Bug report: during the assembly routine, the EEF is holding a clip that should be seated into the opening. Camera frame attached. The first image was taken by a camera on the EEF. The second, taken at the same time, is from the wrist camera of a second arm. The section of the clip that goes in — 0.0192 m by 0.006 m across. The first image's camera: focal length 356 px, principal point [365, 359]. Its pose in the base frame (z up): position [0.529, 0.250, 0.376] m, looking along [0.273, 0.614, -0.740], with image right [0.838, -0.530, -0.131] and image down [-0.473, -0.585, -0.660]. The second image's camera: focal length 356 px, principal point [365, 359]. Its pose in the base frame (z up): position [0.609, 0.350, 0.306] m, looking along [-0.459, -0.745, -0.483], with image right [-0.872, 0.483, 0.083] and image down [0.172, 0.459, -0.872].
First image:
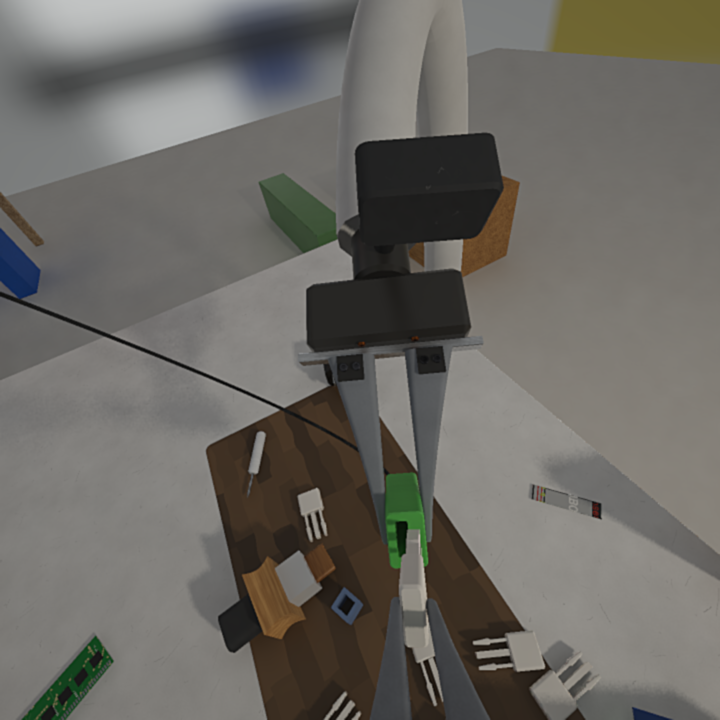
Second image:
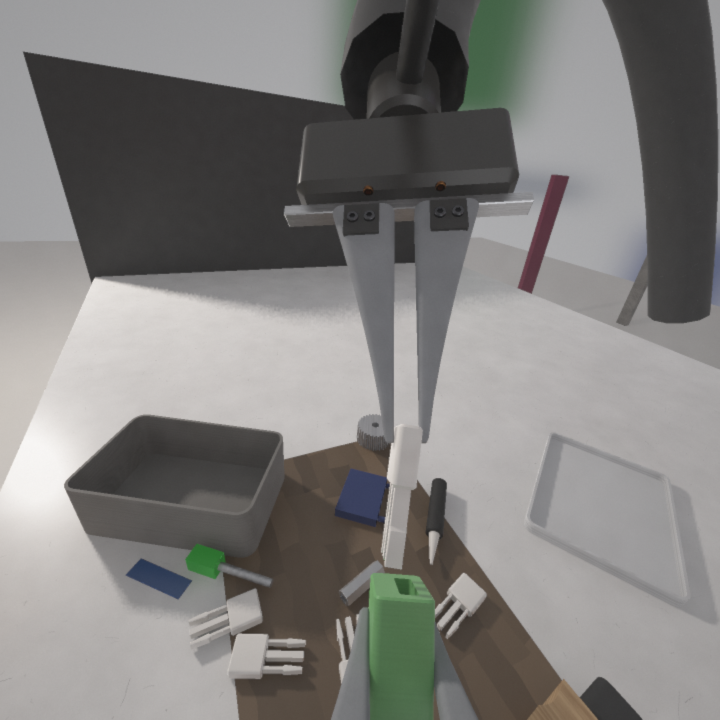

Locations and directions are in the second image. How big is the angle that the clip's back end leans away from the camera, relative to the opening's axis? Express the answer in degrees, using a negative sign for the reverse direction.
-4

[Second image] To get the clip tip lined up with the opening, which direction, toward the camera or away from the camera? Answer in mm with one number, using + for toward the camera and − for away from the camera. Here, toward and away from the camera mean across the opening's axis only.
-1.5

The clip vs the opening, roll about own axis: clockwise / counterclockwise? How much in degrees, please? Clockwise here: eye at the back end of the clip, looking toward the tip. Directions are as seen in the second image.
0°

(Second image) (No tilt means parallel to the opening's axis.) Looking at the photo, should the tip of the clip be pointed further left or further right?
It should be pointed further right.

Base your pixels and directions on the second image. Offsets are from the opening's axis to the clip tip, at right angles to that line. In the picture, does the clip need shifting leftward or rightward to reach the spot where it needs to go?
It needs shifting rightward.

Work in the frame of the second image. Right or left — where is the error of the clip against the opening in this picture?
Left

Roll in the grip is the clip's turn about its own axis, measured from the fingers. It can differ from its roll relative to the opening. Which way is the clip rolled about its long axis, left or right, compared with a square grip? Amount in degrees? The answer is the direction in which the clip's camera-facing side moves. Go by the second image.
right, 8°

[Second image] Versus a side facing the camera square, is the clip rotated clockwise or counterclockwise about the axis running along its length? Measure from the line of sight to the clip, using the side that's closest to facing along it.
counterclockwise

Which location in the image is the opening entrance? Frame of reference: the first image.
[402, 539]

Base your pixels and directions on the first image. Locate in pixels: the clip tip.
[415, 546]

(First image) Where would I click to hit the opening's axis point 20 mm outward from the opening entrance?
[404, 564]

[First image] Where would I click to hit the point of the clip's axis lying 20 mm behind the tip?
[414, 570]

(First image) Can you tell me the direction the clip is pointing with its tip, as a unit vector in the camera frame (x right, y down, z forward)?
[0.15, -0.01, 0.99]

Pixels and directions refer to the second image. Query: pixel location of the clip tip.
[390, 559]

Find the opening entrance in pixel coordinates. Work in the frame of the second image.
[405, 586]

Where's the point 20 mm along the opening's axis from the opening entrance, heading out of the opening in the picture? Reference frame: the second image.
[407, 525]

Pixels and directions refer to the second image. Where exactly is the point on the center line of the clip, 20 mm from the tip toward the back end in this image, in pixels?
[398, 502]

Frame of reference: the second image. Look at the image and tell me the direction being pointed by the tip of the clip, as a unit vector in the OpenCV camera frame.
[-0.15, 0.96, -0.22]

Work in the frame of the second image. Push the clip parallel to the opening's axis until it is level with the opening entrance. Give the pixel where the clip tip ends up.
[389, 585]

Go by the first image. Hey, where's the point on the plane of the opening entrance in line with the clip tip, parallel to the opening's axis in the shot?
[413, 537]

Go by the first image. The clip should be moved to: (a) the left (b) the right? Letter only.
a
